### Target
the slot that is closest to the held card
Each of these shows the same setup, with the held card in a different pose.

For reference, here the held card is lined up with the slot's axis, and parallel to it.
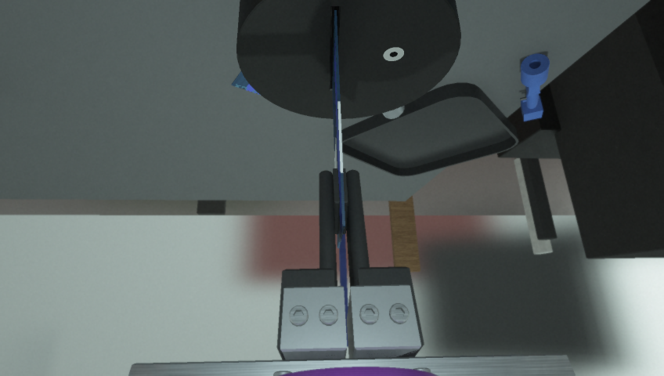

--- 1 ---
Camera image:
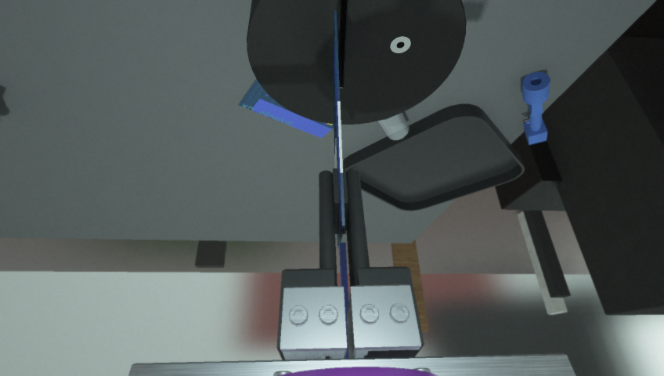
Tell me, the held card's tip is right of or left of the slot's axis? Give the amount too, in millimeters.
left, 4.0 mm
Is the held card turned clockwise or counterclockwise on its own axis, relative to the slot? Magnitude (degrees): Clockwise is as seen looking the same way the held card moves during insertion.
counterclockwise, 0.2°
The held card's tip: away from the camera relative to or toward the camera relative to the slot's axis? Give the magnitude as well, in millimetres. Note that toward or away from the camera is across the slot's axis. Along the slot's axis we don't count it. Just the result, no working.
toward, 0.4 mm
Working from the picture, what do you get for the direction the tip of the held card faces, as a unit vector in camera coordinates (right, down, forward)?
[-0.02, -0.95, 0.31]

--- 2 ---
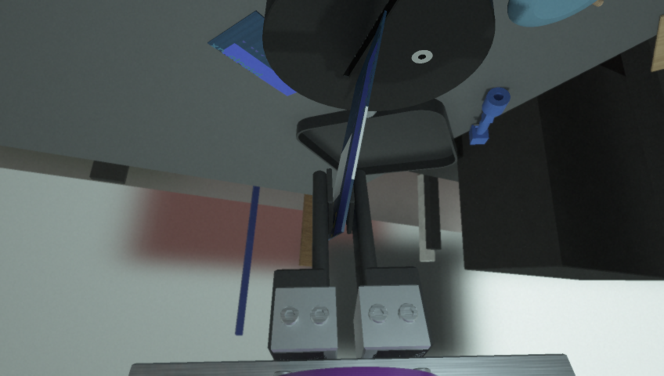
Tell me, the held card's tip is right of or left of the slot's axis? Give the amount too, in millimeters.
right, 0.6 mm
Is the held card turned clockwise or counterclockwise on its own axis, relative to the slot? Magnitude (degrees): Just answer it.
counterclockwise, 9.9°
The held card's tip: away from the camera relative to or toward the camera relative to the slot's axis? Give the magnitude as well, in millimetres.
away, 2.6 mm
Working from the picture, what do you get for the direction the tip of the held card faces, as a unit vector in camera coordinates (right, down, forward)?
[0.21, -0.95, 0.25]
